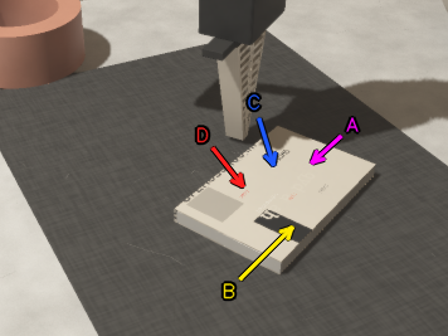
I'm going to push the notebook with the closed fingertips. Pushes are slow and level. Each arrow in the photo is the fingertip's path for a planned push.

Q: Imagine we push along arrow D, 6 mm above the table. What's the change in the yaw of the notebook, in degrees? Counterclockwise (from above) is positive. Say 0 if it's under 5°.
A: 15
